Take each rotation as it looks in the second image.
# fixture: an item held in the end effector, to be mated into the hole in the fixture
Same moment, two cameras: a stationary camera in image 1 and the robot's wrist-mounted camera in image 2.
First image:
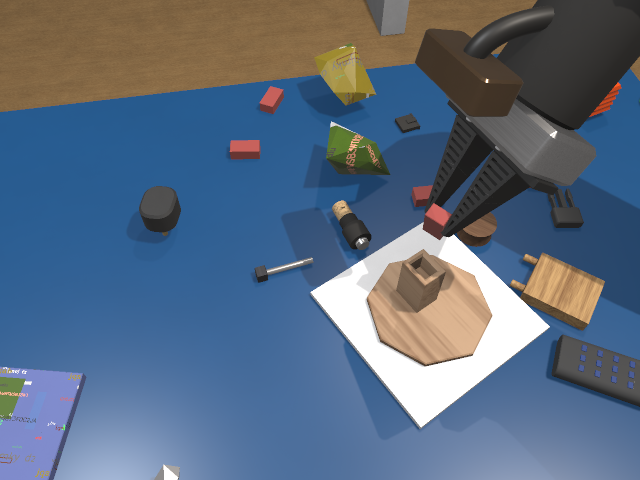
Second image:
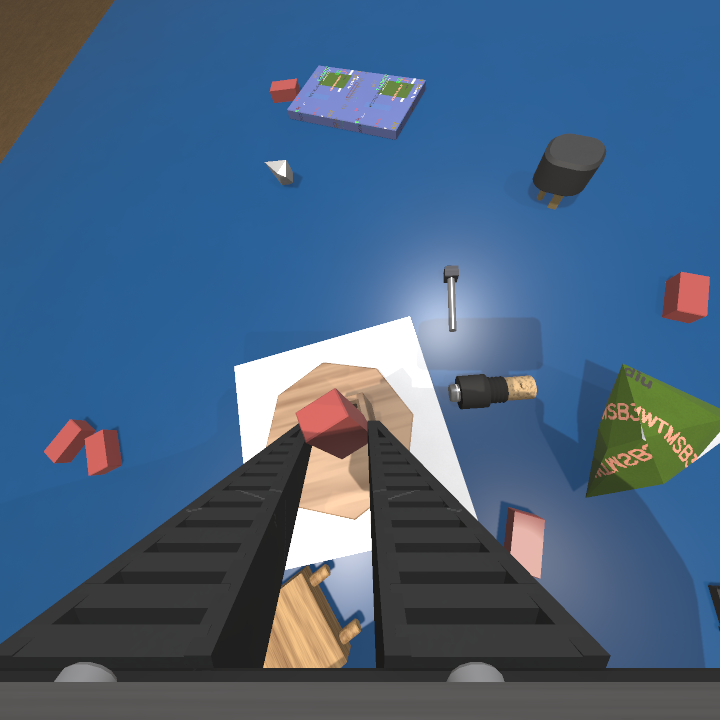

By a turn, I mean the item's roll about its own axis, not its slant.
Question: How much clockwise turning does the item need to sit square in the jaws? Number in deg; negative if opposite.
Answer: +26
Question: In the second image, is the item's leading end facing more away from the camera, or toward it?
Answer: Away
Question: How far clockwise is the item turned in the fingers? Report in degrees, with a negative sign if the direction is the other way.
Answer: -26
